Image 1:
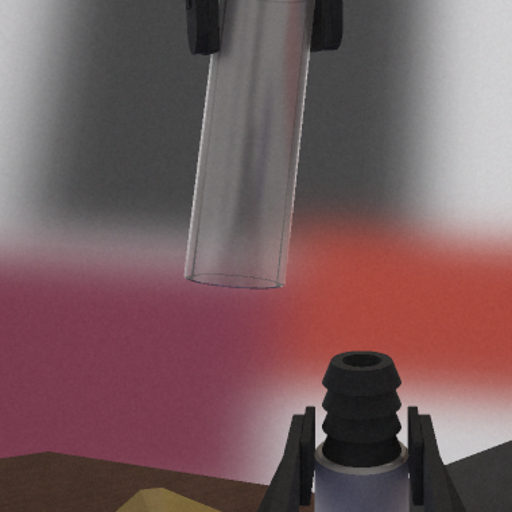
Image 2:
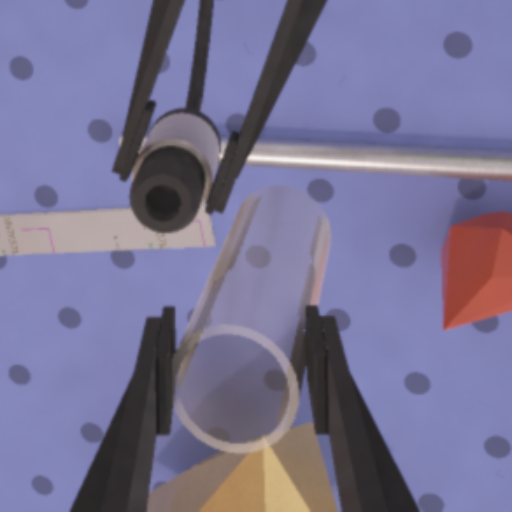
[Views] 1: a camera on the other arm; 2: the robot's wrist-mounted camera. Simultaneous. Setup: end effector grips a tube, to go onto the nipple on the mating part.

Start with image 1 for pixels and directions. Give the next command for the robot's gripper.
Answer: Swing the tube's back end 5.9° left and 5.7° to the near side, pivoting on its leading end. Shift the tube 23 mm right and 7 mm to the far side. Then push it straight on.
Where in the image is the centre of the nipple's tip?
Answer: (361, 360)
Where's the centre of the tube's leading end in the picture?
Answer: (234, 281)
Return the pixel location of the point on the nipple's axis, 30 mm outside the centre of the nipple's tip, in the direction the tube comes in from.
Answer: (361, 197)
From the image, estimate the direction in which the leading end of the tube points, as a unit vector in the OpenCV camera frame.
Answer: [-0.10, 0.99, -0.13]
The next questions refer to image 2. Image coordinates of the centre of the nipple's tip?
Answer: (162, 203)
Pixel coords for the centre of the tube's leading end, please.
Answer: (282, 232)
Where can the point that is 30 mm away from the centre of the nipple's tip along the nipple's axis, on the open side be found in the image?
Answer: (142, 257)
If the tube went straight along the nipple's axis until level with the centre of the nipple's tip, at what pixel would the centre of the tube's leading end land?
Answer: (282, 203)
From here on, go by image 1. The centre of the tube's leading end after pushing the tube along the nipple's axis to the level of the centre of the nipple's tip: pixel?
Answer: (234, 375)
